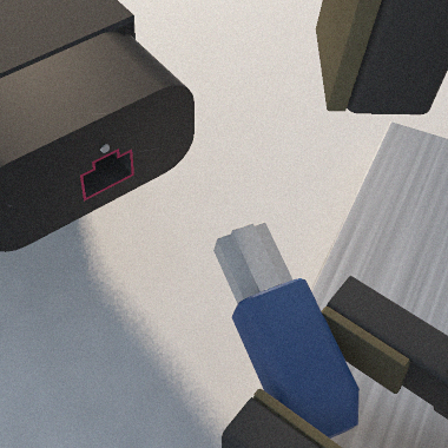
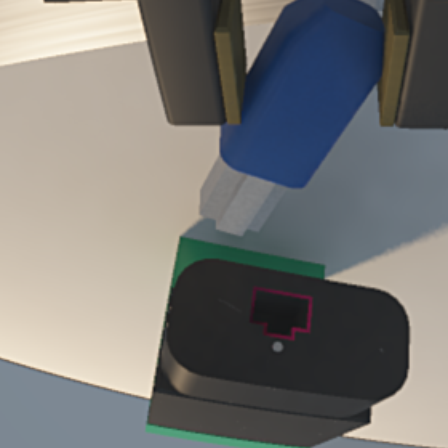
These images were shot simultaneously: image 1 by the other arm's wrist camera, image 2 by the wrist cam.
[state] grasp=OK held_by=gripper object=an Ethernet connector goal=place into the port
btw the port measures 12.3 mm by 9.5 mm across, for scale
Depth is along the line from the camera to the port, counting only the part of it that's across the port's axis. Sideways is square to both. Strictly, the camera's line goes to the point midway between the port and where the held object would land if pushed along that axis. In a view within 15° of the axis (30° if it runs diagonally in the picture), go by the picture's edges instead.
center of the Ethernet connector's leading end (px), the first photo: (238, 235)
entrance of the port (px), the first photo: (107, 175)
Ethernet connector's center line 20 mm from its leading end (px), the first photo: (277, 318)
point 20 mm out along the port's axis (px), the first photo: (157, 231)
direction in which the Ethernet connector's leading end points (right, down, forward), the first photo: [-0.37, -0.84, 0.40]
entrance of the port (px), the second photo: (281, 309)
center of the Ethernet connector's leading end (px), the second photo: (228, 211)
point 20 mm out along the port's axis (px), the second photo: (304, 277)
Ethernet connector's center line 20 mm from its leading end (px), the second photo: (275, 134)
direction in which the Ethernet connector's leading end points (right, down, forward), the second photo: [-0.47, 0.68, 0.56]
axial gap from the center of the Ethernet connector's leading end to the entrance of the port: 26.3 mm
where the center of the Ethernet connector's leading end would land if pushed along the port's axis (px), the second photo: (210, 264)
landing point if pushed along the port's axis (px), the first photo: (170, 165)

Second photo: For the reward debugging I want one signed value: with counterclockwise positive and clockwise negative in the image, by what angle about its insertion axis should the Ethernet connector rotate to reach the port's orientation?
-4°

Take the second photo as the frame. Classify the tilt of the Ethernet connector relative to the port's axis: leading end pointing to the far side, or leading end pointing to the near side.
near side

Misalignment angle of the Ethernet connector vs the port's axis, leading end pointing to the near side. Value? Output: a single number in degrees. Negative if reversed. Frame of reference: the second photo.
20

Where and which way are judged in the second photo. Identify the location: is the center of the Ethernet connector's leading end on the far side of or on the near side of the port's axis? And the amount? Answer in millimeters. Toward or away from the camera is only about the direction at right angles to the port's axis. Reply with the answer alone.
1.8 mm to the far side

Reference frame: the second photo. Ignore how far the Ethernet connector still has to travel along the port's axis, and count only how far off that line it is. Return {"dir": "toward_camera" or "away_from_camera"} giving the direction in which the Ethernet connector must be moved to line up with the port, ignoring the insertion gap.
{"dir": "toward_camera"}

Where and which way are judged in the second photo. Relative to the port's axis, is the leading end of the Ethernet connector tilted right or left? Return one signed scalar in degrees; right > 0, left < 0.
-6

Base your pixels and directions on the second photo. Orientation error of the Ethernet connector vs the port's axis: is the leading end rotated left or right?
left

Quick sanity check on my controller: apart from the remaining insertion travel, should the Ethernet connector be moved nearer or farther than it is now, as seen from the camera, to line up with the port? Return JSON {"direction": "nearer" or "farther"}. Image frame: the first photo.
{"direction": "nearer"}

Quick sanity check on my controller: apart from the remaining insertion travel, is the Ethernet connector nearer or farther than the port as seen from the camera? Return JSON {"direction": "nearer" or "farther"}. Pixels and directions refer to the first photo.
{"direction": "farther"}

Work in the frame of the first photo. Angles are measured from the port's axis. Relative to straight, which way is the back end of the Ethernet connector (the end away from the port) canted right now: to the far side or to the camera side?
Far side

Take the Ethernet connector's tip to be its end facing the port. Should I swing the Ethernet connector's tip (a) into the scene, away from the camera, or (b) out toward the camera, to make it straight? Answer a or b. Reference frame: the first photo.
a
